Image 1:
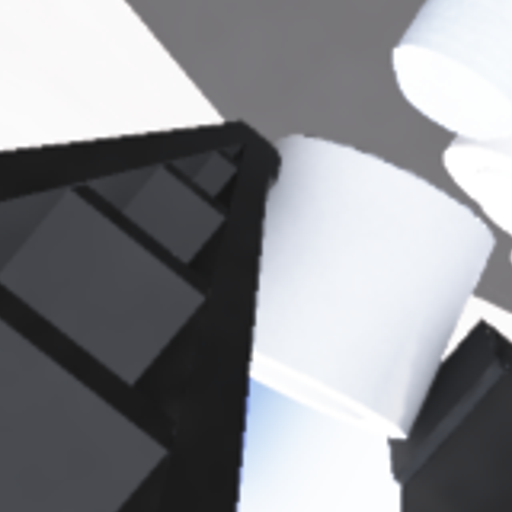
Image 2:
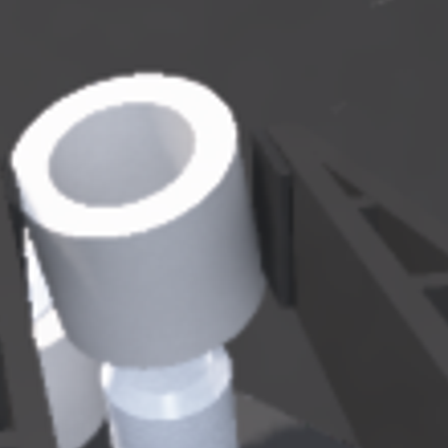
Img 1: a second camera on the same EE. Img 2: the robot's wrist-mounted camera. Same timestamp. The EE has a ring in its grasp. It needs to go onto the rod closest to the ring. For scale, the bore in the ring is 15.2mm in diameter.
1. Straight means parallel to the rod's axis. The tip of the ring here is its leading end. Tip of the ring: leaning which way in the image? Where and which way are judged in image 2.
Right
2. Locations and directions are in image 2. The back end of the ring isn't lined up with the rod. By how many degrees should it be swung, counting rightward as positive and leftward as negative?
+6°
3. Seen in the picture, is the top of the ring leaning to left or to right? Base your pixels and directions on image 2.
left
